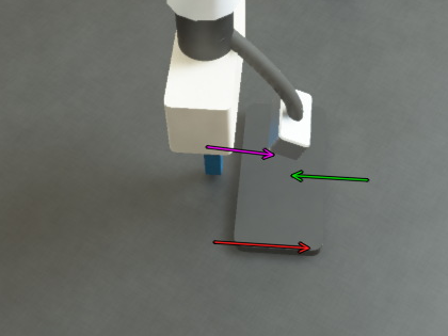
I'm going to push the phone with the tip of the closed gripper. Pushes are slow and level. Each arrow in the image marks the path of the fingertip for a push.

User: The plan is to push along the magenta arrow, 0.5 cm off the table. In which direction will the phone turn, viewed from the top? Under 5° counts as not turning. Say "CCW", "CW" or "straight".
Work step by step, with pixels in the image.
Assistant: The push goes from (207, 146) to (272, 154).
In the image, it goes mostly right.
The center of mass is at (282, 175).
The push's line passes above the center of mass.
Pushing right, above the center of mass, turns it clockwise.
Answer: CW
